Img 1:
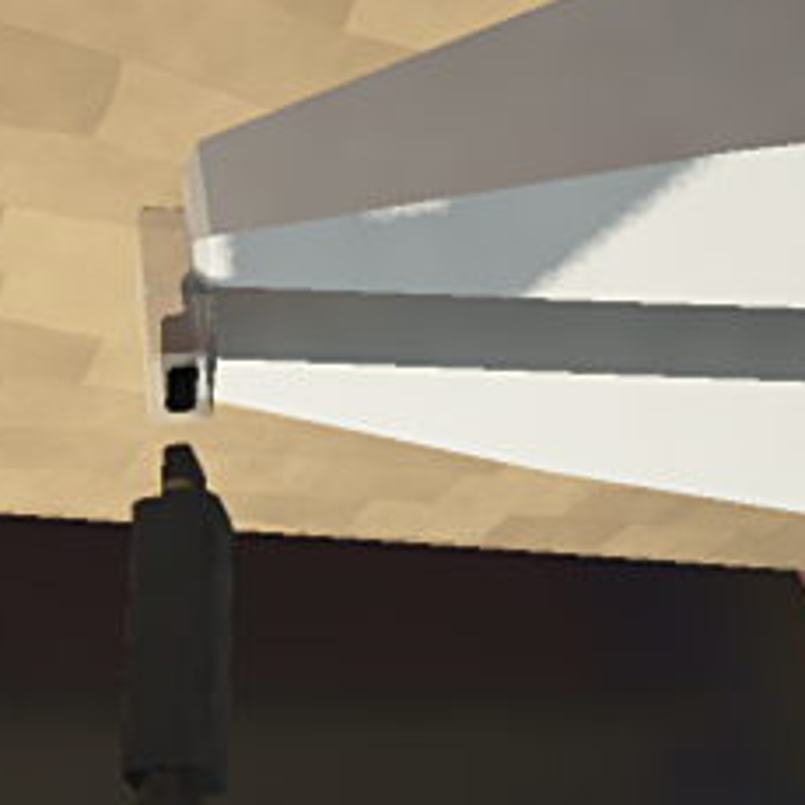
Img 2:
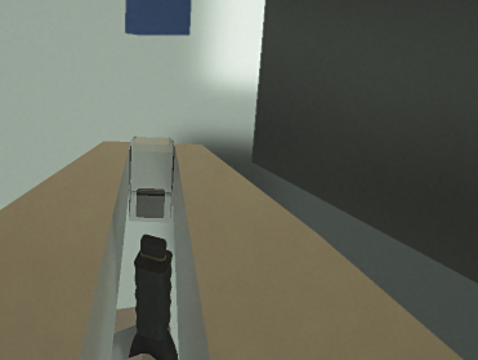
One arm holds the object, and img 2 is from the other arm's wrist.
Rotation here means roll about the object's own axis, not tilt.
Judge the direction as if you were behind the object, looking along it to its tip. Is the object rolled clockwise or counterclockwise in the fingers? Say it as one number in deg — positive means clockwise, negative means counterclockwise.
-18

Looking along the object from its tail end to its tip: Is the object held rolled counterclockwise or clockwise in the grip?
counterclockwise

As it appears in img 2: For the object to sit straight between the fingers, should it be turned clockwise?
no

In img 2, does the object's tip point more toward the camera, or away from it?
toward

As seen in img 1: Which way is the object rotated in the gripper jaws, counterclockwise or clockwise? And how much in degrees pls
18° counterclockwise
